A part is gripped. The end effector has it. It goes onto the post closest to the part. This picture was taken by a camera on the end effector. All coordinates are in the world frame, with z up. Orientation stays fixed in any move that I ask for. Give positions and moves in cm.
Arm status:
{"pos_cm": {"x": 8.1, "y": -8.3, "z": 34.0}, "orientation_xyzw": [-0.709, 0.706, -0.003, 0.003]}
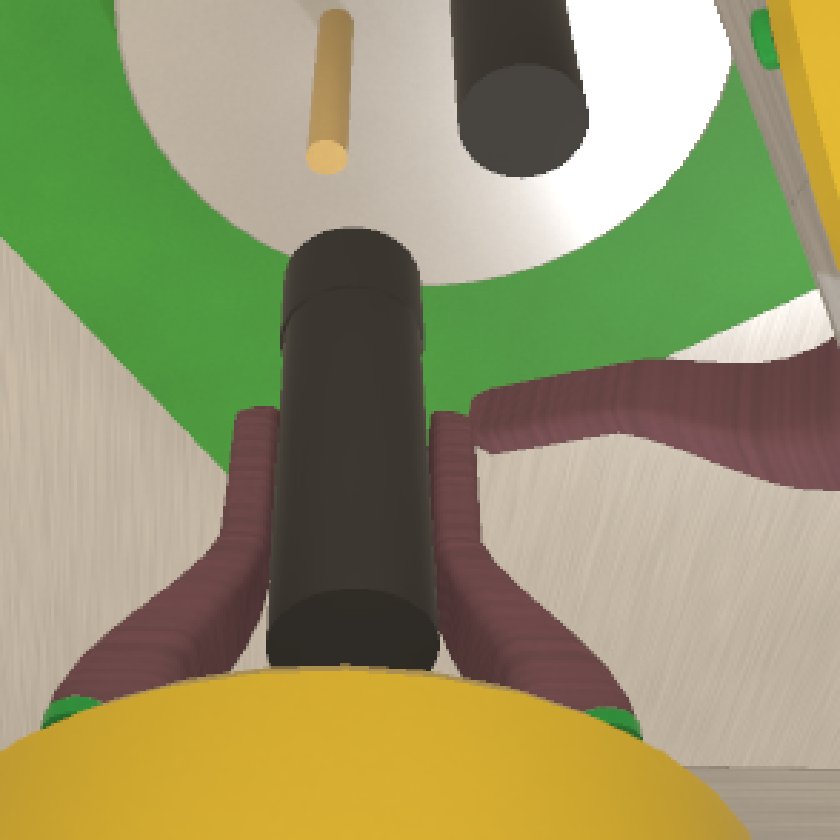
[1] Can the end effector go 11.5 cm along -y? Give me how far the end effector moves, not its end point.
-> {"x": 0.0, "y": -11.5, "z": 0.0}

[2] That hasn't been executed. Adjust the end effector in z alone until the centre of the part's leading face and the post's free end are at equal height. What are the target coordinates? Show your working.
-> Now at {"x": 8.1, "y": -8.3, "z": 34.0}
Move by {"x": 0.0, "y": 0.0, "z": -2.4}
x: 8.1 + 0.0 = 8.1
y: -8.3 + 0.0 = -8.3
z: 34.0 - 2.4 = 31.6
=> {"x": 8.1, "y": -8.3, "z": 31.6}
